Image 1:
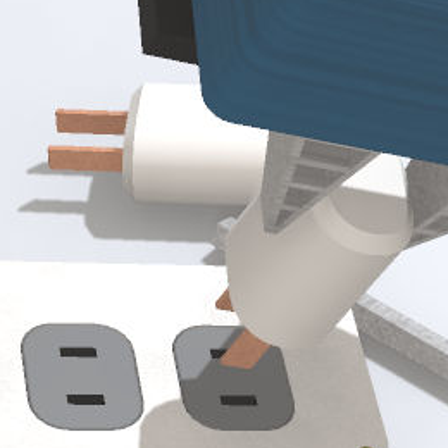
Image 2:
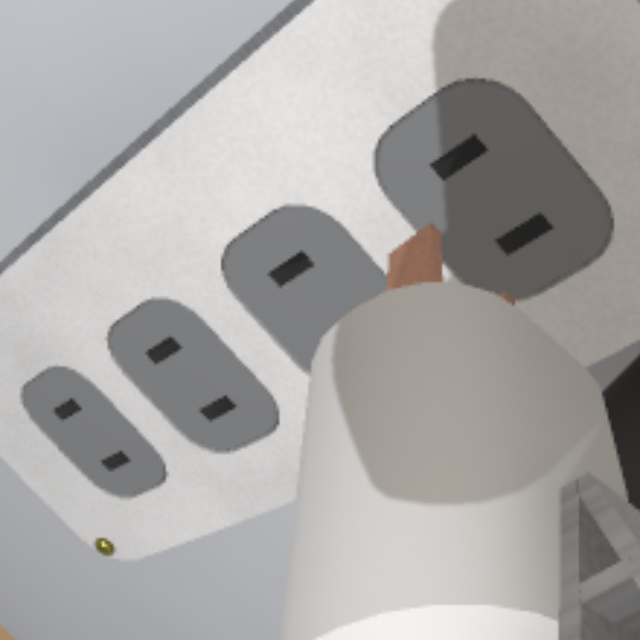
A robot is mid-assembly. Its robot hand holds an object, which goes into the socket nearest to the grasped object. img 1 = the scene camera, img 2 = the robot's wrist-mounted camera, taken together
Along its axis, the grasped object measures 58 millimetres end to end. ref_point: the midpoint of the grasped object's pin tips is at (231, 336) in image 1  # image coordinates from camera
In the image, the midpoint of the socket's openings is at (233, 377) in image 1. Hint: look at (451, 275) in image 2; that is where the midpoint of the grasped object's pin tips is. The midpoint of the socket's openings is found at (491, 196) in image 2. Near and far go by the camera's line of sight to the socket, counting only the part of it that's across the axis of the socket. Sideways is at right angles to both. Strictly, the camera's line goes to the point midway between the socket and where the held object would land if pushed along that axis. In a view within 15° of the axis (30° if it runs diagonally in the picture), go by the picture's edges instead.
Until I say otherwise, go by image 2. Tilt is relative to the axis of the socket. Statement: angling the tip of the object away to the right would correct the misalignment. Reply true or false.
true
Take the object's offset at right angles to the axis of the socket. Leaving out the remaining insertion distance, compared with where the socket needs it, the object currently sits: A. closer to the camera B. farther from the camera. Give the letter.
B
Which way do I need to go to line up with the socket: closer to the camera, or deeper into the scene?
Closer to the camera.
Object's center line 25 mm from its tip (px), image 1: (287, 270)
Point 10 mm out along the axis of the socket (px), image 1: (243, 342)
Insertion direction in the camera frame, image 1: [-0.23, 0.81, 0.54]
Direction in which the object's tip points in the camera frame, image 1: [-0.46, 0.63, 0.63]
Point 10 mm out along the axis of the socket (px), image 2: (471, 237)
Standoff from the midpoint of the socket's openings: 13.1 mm
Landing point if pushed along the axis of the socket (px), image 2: (479, 218)
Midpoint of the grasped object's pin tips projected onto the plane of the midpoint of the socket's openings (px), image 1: (218, 382)
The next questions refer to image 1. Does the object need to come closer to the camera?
No.
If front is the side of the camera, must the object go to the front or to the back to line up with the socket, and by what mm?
To the back, 2.7 mm.
